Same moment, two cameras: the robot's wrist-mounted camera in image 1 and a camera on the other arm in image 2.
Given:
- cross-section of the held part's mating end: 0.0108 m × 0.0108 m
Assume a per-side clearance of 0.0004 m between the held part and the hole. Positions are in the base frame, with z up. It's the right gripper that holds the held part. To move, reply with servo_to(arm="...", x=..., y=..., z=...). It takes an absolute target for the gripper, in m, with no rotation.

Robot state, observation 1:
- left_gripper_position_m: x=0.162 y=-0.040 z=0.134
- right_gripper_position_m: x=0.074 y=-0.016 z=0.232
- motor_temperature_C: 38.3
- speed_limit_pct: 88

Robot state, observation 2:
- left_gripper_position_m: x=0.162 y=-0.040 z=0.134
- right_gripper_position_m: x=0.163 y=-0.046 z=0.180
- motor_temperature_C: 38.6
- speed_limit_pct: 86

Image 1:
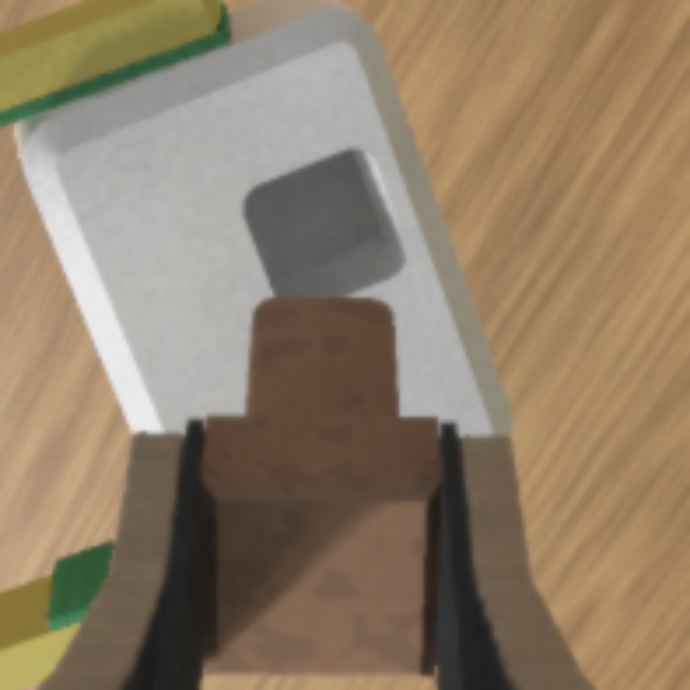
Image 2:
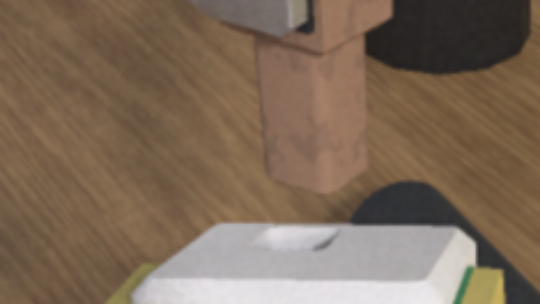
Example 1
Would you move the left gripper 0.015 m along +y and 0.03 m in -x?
servo_to(arm="left", x=0.132, y=-0.025, z=0.134)
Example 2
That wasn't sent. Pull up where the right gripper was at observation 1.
x=0.074 y=-0.016 z=0.232
